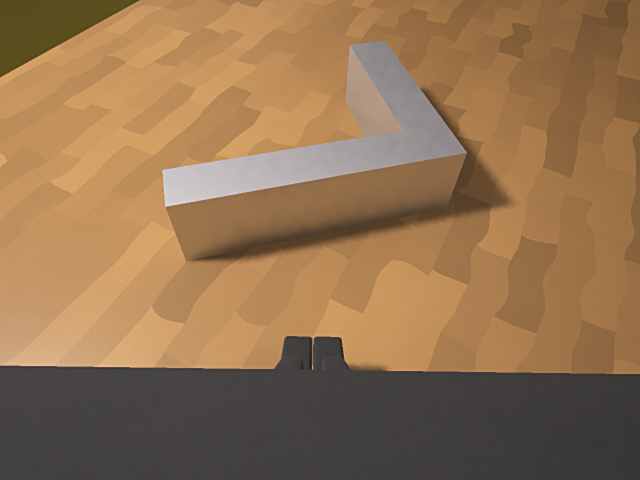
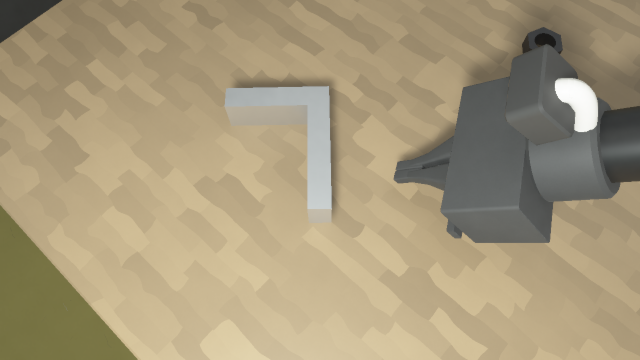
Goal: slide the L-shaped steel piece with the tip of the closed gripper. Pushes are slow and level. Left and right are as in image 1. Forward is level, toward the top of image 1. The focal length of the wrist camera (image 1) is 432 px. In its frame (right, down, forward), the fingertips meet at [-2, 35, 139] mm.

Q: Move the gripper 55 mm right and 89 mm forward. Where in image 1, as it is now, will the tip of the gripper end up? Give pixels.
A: [436, 164]

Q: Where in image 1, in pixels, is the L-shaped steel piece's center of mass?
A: [348, 156]

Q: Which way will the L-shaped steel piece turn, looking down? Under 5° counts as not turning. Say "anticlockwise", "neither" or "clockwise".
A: anticlockwise

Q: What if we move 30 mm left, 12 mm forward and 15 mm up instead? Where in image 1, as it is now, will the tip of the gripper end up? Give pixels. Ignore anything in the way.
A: [216, 291]

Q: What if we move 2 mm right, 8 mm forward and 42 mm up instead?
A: [323, 251]

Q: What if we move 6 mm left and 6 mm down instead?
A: [295, 355]
